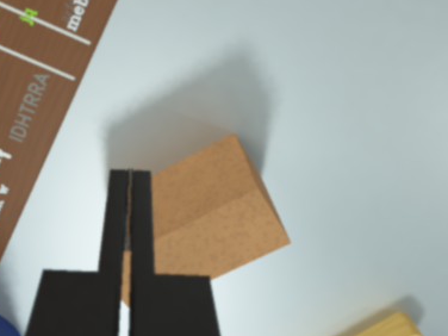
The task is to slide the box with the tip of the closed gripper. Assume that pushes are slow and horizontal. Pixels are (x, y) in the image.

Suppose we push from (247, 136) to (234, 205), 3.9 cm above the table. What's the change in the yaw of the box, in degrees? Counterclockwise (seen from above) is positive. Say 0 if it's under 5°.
-23

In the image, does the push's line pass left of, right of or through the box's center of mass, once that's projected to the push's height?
Right of it

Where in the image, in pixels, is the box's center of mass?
(187, 219)

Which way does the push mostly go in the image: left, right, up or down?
down
